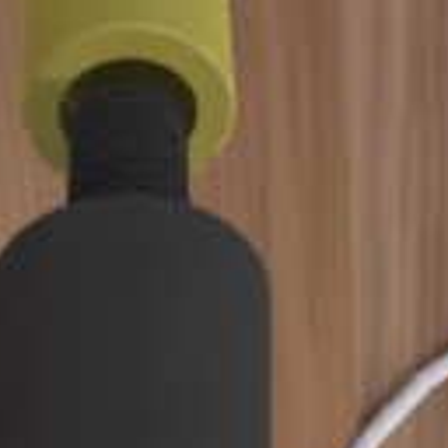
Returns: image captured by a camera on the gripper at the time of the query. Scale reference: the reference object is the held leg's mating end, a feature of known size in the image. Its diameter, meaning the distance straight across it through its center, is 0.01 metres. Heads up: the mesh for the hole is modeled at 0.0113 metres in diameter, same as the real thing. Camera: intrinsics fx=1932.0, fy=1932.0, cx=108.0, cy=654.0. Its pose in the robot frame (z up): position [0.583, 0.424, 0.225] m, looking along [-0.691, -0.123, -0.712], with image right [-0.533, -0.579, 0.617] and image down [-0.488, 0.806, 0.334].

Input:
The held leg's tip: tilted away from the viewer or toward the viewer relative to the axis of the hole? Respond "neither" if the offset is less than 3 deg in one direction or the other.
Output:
neither
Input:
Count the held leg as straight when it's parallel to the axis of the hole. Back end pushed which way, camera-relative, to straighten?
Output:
Away from the camera.
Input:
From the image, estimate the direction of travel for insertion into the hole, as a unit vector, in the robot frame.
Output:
[0.03, -0.73, -0.69]
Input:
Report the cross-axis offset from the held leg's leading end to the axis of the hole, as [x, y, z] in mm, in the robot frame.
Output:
[1.2, -0.5, 0.6]
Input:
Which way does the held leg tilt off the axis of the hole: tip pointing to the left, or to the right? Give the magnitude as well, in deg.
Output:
1 deg right
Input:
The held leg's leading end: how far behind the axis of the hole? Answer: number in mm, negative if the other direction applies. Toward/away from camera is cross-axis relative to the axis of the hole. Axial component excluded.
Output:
1
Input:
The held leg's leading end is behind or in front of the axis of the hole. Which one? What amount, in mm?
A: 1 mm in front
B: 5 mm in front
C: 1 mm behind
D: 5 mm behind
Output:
C
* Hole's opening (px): [128, 114]
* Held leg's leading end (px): [128, 131]
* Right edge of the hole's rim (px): [198, 111]
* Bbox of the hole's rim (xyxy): [58, 58, 198, 167]
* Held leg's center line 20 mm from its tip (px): [128, 304]
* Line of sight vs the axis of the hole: 41 deg
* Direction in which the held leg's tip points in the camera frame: [0.00, -0.81, 0.58]
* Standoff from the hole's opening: 0 mm
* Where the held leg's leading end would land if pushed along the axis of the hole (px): [128, 128]
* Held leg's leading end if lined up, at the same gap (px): [128, 117]
